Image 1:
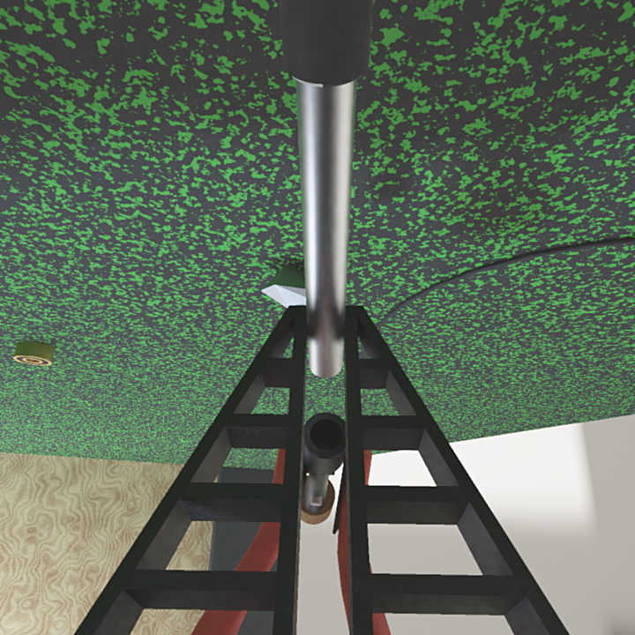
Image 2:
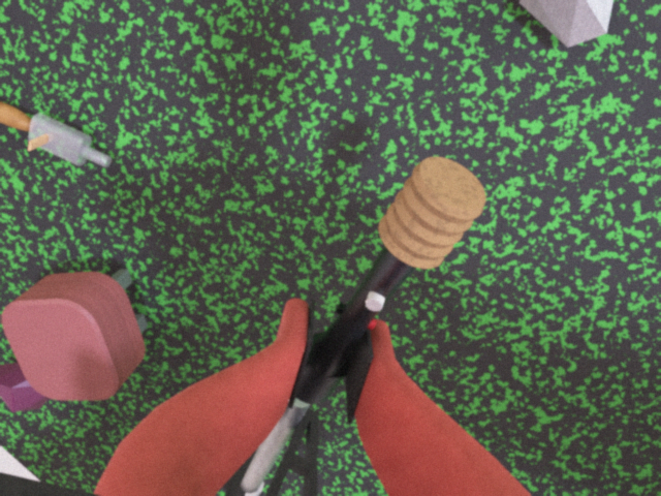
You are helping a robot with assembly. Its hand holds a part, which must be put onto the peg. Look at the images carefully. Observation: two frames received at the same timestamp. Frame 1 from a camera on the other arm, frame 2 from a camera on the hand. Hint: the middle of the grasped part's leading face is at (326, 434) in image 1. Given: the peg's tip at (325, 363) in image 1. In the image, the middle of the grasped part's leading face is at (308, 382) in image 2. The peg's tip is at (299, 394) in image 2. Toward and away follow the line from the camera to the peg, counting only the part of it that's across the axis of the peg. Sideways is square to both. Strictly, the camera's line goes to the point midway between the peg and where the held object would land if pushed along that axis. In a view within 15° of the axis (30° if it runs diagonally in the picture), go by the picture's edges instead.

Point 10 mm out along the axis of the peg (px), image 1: (325, 386)
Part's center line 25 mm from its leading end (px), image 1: (320, 467)
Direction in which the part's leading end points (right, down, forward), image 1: [0.06, -0.56, -0.83]
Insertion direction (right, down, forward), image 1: [-0.01, -0.61, -0.79]
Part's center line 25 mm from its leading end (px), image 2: (350, 324)
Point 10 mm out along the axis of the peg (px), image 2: (310, 377)
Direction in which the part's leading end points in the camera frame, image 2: [-0.38, 0.64, 0.67]
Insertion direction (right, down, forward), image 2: [-0.30, 0.63, 0.71]
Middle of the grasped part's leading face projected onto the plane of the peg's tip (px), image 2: (288, 418)
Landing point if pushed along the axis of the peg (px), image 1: (326, 394)
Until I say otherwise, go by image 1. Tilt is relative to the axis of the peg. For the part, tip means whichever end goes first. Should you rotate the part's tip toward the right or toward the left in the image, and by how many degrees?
Toward the left, 4°
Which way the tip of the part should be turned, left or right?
It should be turned to the left.
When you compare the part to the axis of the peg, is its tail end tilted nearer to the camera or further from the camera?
Further
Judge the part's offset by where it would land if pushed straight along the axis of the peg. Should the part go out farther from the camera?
Yes
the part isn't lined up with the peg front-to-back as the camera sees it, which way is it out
forward, toward the camera
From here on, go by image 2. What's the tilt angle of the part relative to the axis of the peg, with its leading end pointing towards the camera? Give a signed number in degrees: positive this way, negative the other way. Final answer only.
4
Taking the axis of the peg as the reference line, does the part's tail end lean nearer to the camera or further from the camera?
Further
